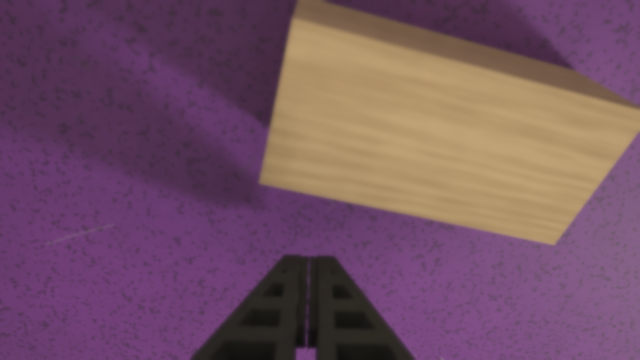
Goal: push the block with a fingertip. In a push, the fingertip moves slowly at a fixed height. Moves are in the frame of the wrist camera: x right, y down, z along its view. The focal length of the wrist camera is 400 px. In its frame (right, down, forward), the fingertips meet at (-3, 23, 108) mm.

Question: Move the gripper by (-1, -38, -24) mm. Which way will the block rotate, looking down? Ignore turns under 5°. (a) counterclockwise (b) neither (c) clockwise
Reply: c

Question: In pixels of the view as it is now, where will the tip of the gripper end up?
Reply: (301, 109)

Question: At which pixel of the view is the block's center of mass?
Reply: (429, 122)

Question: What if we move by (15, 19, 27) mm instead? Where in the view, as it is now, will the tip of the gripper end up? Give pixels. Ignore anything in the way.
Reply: (354, 305)

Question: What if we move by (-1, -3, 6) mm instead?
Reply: (305, 249)

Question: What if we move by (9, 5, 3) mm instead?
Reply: (340, 280)
